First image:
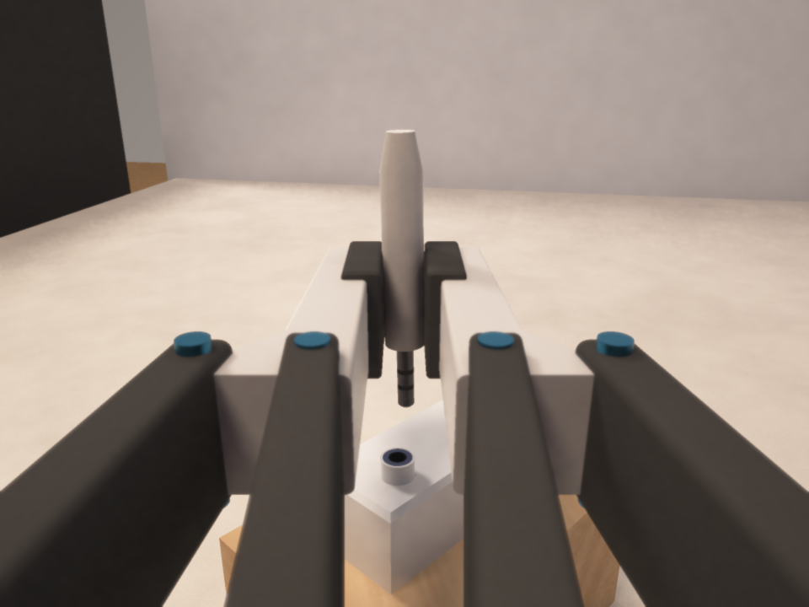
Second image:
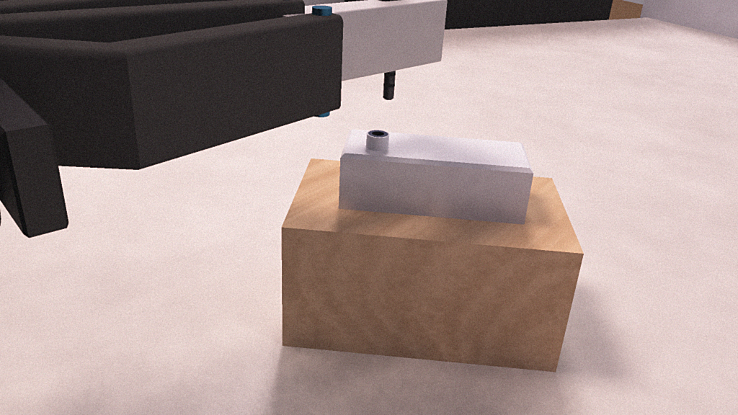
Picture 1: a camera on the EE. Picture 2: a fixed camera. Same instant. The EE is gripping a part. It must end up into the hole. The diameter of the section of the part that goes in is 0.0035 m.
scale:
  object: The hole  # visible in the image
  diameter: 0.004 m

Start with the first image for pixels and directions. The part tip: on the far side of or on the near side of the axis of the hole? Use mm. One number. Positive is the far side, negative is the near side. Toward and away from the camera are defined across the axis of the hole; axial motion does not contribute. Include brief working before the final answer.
The first image: tip at (406, 404), hole at (397, 457)
The second image: tip at (388, 99), hole at (378, 133)
Let g be the gap along the axis, d the offset away from the first image's camera, and s the offset to the right in the first image
s ≈ 1.8 mm
In the first image it looks 10.7 mm out along the axis: 0.83 g + 0.56 d = 10.7
In the second image it looks 2.5 mm across the axis (right is positive): 0.75 d + 0.67 s = 2.5
Solving: g = 11.7 mm, d = 1.7 mm
Final answer: 1.7

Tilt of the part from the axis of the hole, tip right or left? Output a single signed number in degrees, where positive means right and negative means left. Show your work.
Tip at (406, 404)
50 mm back along its center line: (401, 162)
If it were straight, that would be at (406, 163)
The difference has a component of 5.4 px left
At about 5.48 px/mm, that's 5.4 / 5.48 = 1.0 mm
Its top leans asin(1.0 / 50) = 1° that way, so its tip points right
Final answer: 1

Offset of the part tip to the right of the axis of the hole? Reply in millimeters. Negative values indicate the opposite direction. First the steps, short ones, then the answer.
Tip at (406, 404), hole at (397, 457)
Gap along the axis ≈ 11.8 mm
Pushed straight in, it lands at (406, 452)
Its miss has a component of 8.5 px right
Scale that way ≈ 4.66 px/mm
Offset = 8.5 / 4.66 = 1.8 mm
Final answer: 1.8

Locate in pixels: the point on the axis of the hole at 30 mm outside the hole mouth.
(397, 327)

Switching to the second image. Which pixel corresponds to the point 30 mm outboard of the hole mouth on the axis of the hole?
(384, 40)

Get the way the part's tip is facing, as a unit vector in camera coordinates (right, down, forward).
[-0.05, 0.90, 0.43]

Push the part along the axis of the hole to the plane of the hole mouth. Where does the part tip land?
(385, 134)
